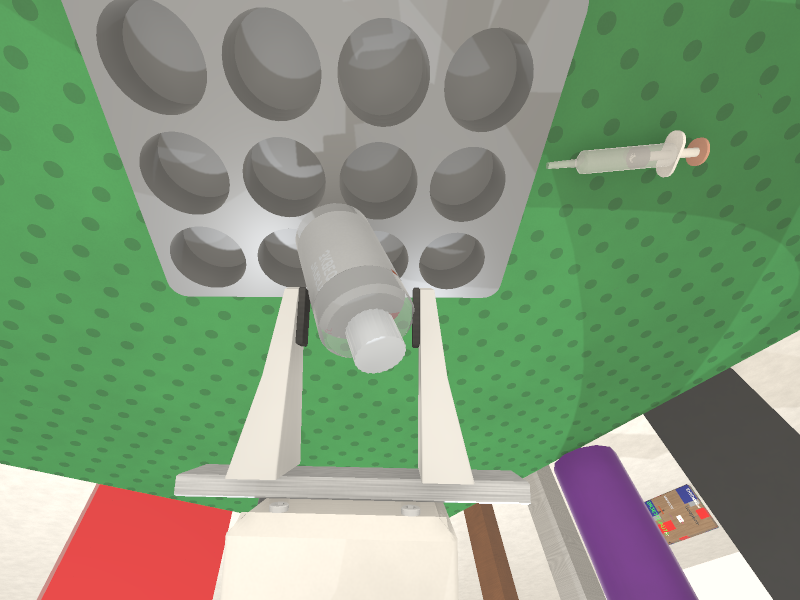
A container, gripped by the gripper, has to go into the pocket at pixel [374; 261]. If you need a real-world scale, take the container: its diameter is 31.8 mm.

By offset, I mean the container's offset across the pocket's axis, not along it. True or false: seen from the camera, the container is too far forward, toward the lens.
True

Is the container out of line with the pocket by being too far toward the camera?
Yes

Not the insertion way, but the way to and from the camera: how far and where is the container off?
21 mm too close to the camera

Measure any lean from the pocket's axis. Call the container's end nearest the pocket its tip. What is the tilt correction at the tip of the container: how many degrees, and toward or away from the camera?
1.9° away from the camera

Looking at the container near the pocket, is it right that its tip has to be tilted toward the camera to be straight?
No

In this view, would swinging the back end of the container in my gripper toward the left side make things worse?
No

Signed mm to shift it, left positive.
-18 mm

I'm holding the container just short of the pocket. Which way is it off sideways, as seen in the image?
Left.
